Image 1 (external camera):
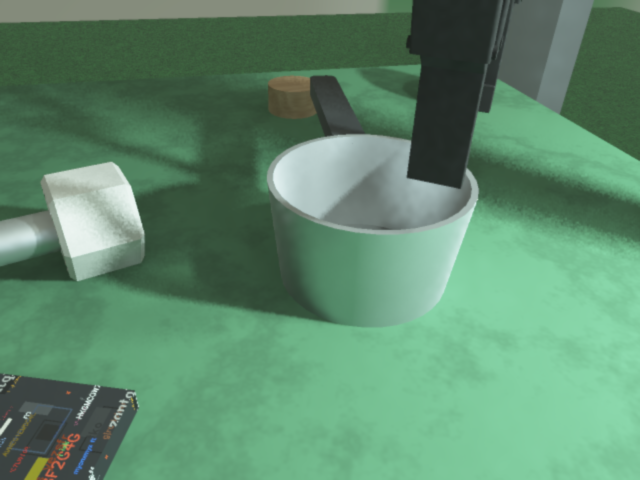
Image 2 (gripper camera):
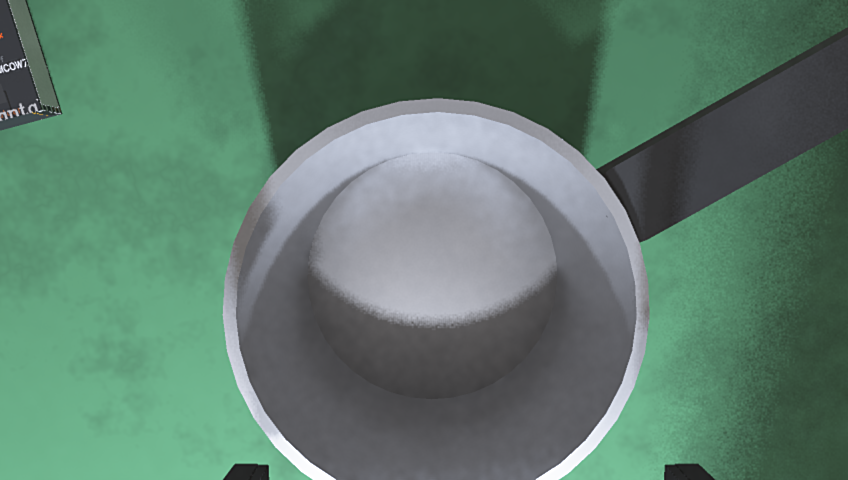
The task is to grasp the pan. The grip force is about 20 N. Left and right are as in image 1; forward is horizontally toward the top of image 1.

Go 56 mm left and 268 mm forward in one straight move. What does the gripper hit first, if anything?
Nothing
